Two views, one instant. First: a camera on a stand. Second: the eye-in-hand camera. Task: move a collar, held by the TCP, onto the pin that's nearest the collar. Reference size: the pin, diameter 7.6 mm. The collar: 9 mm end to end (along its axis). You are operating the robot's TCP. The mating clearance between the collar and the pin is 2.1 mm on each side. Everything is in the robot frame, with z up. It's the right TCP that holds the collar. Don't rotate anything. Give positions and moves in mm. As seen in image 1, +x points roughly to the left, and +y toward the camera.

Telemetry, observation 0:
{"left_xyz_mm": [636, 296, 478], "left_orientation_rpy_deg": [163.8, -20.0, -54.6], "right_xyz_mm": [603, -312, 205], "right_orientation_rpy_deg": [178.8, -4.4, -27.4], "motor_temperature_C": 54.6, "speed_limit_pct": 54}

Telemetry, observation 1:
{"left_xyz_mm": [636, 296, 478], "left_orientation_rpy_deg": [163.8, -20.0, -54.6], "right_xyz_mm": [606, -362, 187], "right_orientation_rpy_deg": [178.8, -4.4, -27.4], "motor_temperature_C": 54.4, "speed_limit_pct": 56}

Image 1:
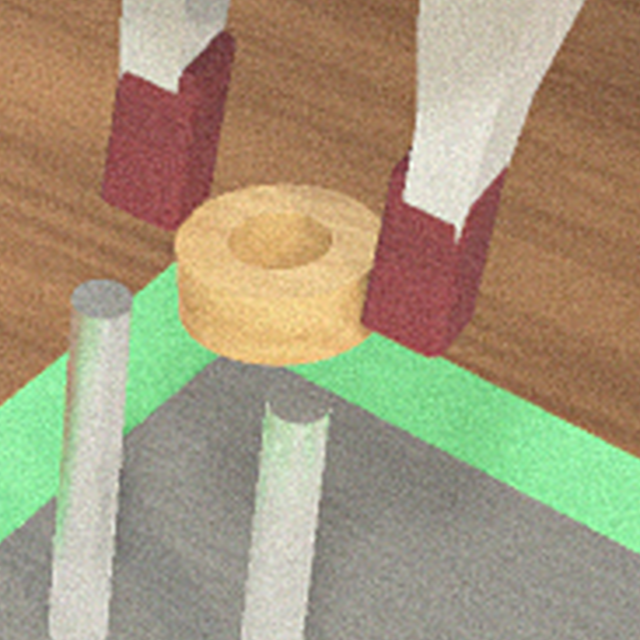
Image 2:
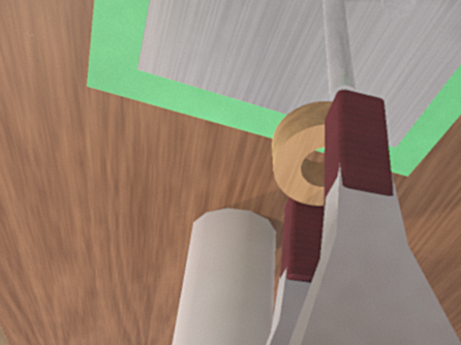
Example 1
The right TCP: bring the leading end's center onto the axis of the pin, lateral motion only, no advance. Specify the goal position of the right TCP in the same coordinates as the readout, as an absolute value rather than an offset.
[603, -368, 187]
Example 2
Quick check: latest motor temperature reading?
54.4 C
